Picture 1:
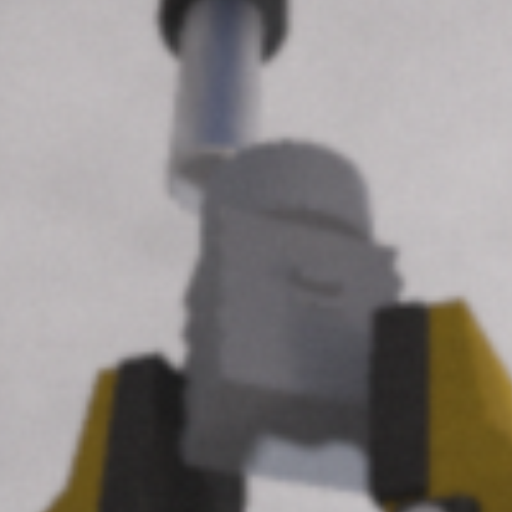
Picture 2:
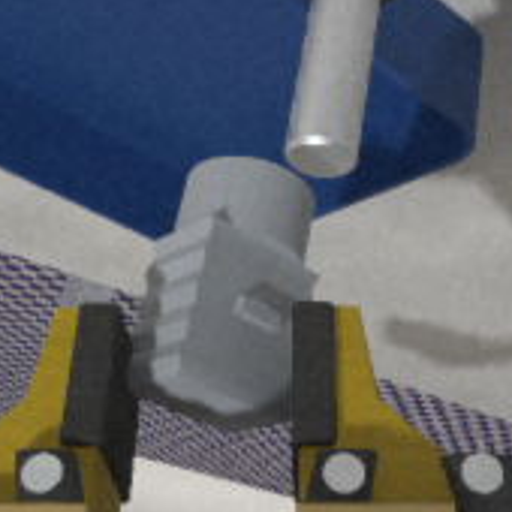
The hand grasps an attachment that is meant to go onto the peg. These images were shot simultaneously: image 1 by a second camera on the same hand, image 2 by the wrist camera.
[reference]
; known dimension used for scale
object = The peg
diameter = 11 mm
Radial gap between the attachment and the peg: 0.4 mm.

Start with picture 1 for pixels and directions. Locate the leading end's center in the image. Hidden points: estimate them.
(285, 204)
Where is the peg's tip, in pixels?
(211, 186)
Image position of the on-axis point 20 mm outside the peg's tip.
(204, 304)
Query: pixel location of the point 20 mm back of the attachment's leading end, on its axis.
(292, 335)
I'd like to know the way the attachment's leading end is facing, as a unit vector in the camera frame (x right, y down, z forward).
[-0.09, -0.71, 0.70]
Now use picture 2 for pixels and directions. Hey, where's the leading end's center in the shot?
(251, 191)
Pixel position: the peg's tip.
(319, 161)
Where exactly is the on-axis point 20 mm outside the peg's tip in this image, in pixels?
(299, 282)
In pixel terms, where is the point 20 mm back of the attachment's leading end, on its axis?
(224, 314)
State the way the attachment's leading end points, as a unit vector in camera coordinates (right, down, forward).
[0.17, -0.88, 0.44]
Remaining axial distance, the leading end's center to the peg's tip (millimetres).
7 mm
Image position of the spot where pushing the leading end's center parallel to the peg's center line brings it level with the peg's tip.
(259, 151)
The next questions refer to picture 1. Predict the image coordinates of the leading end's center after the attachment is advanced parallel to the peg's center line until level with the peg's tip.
(285, 165)
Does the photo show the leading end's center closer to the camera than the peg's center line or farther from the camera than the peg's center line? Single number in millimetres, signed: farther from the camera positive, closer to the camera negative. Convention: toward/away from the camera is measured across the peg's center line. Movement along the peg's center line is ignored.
-3
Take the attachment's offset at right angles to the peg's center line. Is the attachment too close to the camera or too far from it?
Too close
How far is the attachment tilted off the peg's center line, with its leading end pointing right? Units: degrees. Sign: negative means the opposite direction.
-2
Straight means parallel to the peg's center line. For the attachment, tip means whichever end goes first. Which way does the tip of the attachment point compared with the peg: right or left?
Left
